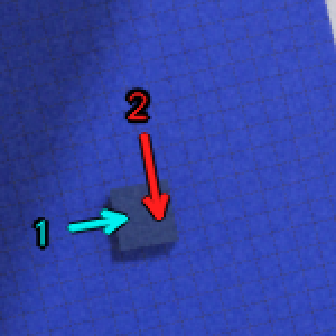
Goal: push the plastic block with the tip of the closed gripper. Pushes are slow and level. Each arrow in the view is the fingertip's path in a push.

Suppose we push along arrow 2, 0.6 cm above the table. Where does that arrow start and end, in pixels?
From (144, 136) to (158, 215)

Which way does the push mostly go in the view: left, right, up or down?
down

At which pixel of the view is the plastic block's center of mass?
(145, 214)

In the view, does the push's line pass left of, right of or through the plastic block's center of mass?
Right of it

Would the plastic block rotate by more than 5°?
Yes
